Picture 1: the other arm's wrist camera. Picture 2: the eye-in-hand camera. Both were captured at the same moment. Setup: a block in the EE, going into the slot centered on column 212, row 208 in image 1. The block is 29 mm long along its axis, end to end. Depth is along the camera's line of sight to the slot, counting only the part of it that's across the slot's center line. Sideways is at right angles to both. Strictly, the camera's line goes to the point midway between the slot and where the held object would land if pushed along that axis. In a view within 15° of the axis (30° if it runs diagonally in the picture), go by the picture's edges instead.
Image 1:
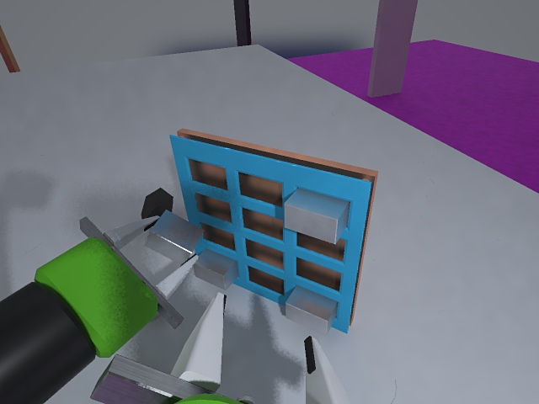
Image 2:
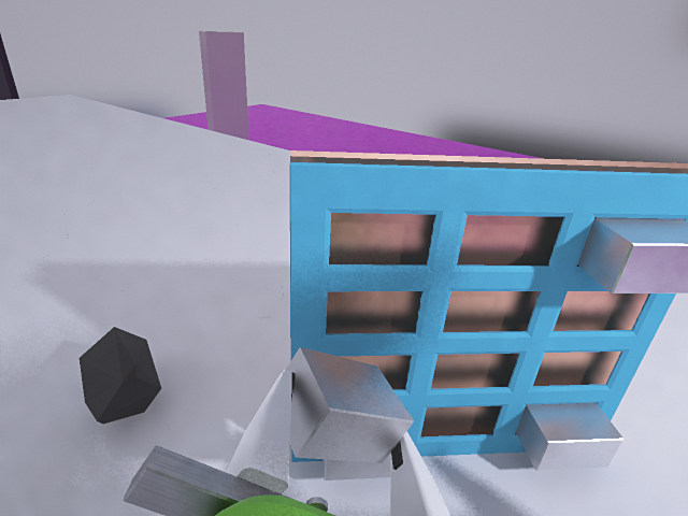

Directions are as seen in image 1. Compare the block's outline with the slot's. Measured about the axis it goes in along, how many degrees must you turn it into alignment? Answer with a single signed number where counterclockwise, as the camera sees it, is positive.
+31 degrees

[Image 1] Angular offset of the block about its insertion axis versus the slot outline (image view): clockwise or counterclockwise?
clockwise

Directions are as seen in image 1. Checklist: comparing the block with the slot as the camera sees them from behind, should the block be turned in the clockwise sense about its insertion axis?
No

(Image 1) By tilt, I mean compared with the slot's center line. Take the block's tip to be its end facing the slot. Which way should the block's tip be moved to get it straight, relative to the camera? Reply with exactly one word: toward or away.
toward

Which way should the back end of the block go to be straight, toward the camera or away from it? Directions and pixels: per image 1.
Away from the camera, by 12°.

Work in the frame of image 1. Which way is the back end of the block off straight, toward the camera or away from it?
Toward the camera, by 12°.

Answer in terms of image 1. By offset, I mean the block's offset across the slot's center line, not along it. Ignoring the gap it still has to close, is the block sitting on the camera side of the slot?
No

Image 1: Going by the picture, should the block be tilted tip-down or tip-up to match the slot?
tip-down

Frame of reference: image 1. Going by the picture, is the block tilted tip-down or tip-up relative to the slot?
tip-up

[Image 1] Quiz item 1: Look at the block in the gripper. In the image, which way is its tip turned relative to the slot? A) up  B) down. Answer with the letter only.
A
